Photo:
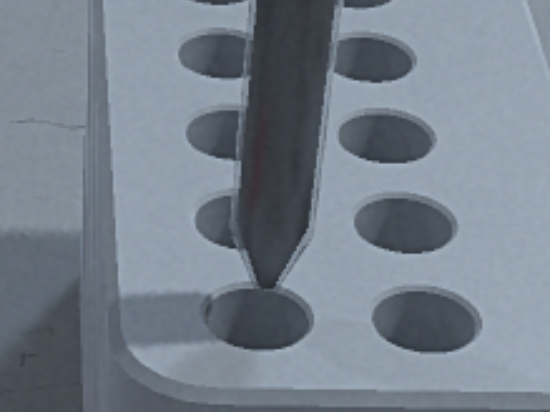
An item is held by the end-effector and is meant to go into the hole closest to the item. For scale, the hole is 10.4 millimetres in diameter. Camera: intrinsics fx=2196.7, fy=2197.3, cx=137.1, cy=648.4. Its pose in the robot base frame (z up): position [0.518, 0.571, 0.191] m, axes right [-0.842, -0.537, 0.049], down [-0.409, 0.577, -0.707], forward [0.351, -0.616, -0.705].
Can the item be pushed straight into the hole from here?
Yes. It's lined up and straight, so slide it straight in.

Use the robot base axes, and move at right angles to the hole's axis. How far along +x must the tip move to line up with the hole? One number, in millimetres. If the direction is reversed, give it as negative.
+0.4

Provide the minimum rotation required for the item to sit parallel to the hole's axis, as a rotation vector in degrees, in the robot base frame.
[0, 0, 0]

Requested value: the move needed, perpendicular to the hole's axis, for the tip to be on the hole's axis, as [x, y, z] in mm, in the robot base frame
[0.4, 0.5, 0.0]

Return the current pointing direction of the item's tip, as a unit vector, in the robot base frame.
[0.00, -0.01, -1.00]

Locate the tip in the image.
(265, 291)

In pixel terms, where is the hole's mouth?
(256, 315)

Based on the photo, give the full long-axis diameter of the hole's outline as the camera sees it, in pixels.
105

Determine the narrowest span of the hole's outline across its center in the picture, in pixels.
62

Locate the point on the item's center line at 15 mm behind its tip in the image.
(279, 158)

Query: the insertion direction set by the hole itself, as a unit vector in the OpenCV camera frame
[-0.05, 0.71, 0.71]

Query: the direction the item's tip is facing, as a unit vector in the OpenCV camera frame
[-0.05, 0.70, 0.71]

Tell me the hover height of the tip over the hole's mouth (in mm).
2.8

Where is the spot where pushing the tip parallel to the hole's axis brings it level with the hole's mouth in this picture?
(262, 314)

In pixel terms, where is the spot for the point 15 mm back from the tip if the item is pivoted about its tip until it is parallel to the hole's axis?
(280, 158)
